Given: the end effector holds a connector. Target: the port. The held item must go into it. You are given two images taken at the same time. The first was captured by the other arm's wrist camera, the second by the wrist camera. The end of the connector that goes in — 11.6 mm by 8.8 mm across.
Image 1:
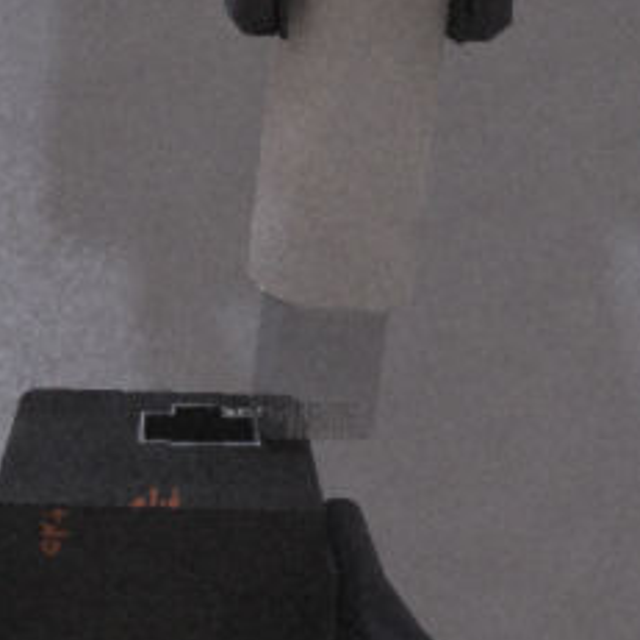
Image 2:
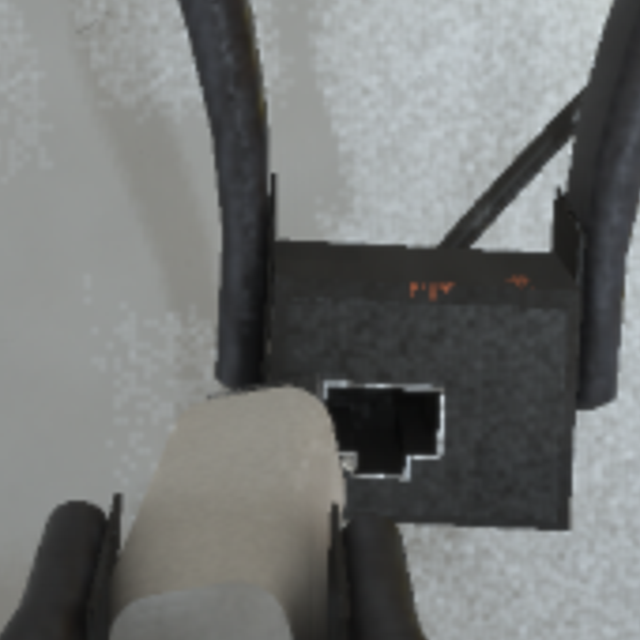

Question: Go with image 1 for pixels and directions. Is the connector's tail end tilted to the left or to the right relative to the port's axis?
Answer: Right

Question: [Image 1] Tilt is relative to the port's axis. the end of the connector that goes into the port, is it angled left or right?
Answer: left

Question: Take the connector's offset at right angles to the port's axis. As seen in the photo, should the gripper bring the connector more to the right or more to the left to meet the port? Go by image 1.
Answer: It should bring it more to the left.

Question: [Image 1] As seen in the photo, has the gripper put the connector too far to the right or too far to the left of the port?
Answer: It has put it too far to the right.

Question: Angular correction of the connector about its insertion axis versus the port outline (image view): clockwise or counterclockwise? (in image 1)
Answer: clockwise

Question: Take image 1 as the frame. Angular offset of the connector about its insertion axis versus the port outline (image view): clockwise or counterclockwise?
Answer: counterclockwise

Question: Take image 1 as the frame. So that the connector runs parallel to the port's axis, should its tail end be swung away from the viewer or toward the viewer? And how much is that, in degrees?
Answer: Toward, 0.8°

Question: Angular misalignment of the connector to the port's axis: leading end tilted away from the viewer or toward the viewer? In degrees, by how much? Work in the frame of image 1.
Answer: Toward, 0.8°
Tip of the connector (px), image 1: [309, 427]
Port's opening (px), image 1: [199, 428]
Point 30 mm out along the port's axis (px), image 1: [207, 150]
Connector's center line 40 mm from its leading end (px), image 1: [356, 53]
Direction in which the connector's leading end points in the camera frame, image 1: [-0.11, 0.99, 0.10]
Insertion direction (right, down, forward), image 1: [-0.03, 0.99, 0.11]
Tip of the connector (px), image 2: [270, 413]
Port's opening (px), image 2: [382, 420]
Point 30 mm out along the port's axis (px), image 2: [405, 533]
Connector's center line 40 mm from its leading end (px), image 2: [229, 575]
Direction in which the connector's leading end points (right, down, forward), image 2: [0.07, -0.01, 1.00]
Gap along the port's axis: 0.07 cm
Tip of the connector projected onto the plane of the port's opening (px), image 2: [270, 411]
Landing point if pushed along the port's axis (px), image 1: [308, 433]
